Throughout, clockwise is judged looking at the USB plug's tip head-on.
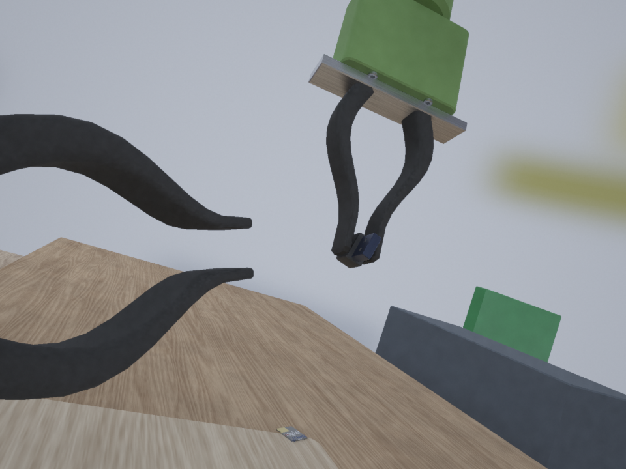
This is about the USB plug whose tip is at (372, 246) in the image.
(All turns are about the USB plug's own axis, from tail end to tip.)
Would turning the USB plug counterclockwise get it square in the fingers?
yes
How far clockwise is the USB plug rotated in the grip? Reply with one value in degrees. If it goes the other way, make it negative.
+16
